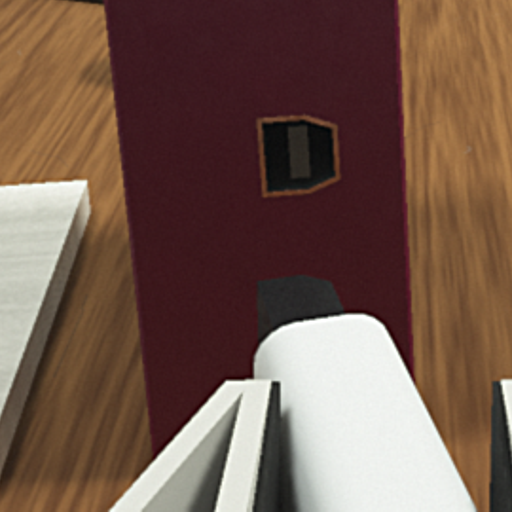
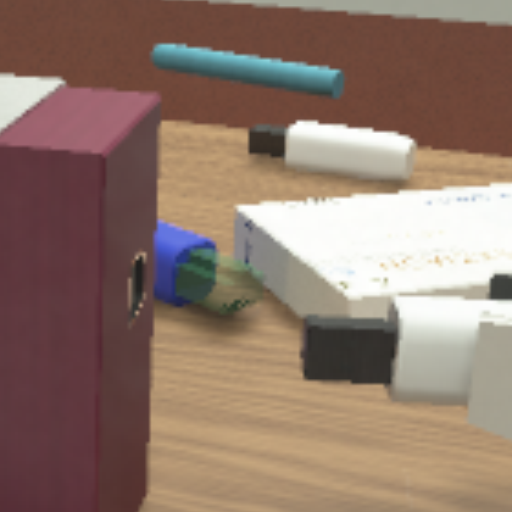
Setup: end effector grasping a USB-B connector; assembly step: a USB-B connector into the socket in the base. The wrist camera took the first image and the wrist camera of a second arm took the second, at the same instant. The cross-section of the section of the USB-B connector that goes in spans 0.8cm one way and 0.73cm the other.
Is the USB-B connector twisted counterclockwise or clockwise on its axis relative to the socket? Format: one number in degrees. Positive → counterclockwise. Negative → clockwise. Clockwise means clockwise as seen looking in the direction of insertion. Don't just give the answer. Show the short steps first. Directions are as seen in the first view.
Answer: Across its tip, its midline runs from [257, 316] to [330, 305]
Matched to the socket, that would run from [257, 318] to [330, 304]
So it's rolled about 3° clockwise
Final answer: -3

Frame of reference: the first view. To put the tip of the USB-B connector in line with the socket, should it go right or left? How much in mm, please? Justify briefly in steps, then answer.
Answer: Tip at [294, 311], socket at [299, 155]
Gap along the axis ≈ 24.2 mm
Pushed straight in, it lands at [292, 198]
Its miss has a component of 8.3 px left
Scale that way ≈ 8.66 px/mm
Offset = 8.3 / 8.66 = 1.0 mm
Final answer: right, 1.0 mm

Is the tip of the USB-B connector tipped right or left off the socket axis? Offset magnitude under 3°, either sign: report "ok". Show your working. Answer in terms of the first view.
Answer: Tip at [294, 311]
20 mm back along its center line: [343, 439]
If it were straight, that would be at [296, 442]
The difference has a component of 47.3 px right
At about 12.15 px/mm, that's 47.3 / 12.15 = 3.9 mm
Its rear end leans asin(3.9 / 20) = 11° that way, so its tip points left
Final answer: left

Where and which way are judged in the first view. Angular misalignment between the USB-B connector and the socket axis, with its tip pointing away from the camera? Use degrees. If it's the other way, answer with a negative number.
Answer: -1

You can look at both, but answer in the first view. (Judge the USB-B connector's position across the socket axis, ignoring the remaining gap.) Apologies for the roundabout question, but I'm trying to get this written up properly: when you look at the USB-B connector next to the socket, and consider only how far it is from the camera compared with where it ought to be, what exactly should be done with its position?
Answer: Move it closer to the camera
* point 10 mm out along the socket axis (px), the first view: [300, 194]
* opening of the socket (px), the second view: [137, 285]
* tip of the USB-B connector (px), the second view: [304, 343]
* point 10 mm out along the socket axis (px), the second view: [206, 293]
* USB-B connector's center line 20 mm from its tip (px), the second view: [449, 351]
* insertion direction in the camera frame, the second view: [-0.97, -0.11, 0.23]
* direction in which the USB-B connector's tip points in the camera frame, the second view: [-1.00, -0.06, 0.04]
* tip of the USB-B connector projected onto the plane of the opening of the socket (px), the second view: [134, 323]
